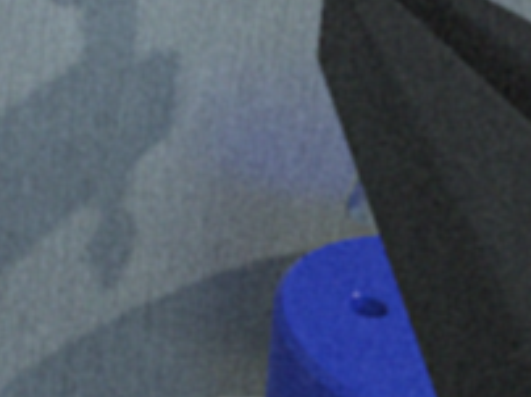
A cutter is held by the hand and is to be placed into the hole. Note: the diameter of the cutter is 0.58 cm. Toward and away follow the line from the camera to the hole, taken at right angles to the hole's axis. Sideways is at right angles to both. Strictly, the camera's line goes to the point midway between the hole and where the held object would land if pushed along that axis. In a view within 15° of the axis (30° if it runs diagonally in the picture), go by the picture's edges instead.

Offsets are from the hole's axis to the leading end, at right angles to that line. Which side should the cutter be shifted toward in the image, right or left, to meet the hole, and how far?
Right, 2.7 mm
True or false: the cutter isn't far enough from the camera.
True
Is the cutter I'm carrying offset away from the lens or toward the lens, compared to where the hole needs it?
It's offset toward the lens.
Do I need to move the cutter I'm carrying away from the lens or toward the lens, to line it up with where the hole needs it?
I need to move it away from the lens.
